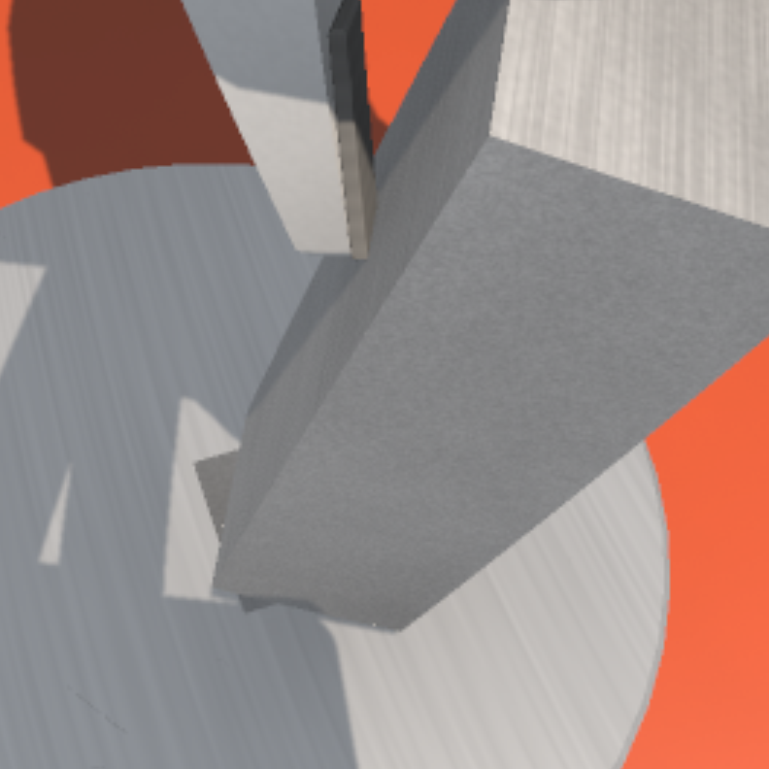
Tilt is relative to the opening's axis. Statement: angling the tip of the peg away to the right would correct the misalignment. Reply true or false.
true
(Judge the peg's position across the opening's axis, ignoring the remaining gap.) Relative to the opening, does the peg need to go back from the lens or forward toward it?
Back from the lens, 7.6 mm.
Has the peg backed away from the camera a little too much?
No
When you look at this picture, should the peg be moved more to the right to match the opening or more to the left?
left
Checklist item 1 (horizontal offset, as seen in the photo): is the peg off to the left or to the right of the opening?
Right
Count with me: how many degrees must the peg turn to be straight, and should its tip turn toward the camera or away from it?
12.0 degrees, toward the camera.
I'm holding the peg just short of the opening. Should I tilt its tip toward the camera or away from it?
Toward the camera.
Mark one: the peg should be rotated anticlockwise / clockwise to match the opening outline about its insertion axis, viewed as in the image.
anticlockwise
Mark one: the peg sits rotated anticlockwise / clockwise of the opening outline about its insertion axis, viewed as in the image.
clockwise
